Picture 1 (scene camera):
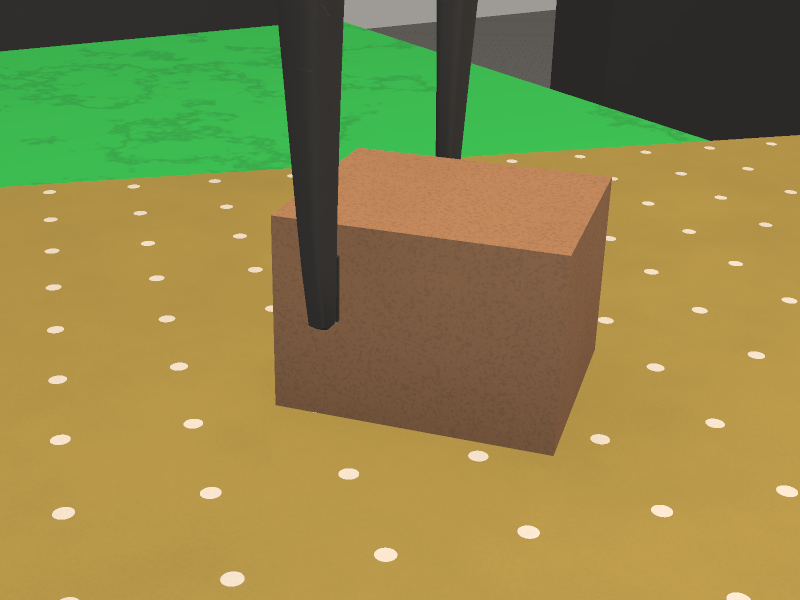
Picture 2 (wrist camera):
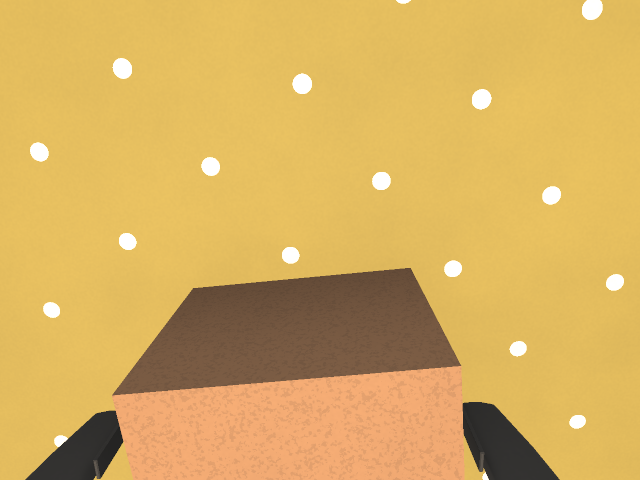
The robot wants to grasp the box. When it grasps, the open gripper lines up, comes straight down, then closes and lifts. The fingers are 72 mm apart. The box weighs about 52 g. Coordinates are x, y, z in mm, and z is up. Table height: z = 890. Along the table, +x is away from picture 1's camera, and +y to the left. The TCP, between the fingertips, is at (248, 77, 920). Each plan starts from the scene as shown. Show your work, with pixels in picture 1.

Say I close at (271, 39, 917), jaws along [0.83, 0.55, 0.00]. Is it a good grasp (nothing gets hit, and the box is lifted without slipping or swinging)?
Open fingertips: (450, 209) and (618, 291)
Their height above the table: 27 mm
Way in: clear.
The fingers overlap it by 23 mm from their tips.
They meet a corner or a slope.
That's too steep for friction to hold.
Answer: No

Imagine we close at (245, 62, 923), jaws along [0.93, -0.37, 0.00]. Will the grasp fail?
Open fingertips: (395, 317) and (492, 218)
Their height above the table: 33 mm
Way in: clear.
The fingers overlap it by 18 mm from their tips.
Width at the pads: 59 mm
Once gripped, the pads press on it head-on.
Weight: about 52 g
Center of mass: (447, 288), 2 mm horizontally from the middle of where it's gripped
The pads can hold that.
Answer: No

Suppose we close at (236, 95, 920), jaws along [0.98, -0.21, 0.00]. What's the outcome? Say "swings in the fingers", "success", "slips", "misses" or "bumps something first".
Open fingertips: (269, 346) and (352, 233)
Their height above the table: 30 mm
Way in: a finger hits the box at (360, 163).
Answer: bumps something first

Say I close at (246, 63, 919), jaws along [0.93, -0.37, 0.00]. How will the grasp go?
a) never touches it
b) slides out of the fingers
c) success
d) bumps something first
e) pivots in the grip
Open fingertips: (390, 327) and (488, 227)
Their height above the table: 29 mm
Way in: clear.
The fingers overlap it by 21 mm from their tips.
Width at the pads: 59 mm
Once gripped, the pads press on it head-on.
Weight: about 52 g
Center of mass: (447, 288), 2 mm horizontally from the middle of where it's gripped
The pads can hold that.
Answer: c

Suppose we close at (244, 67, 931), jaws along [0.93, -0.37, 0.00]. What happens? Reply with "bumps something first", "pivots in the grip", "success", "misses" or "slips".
Open fingertips: (375, 285) and (477, 191)
Their height above the table: 41 mm
Way in: clear.
The fingers overlap it by 10 mm from their tips.
Width at the pads: 59 mm
Once gripped, the pads press on it head-on.
Weight: about 52 g
Center of mass: (447, 288), 4 mm horizontally from the middle of where it's gripped
The pads can hold that.
Answer: success
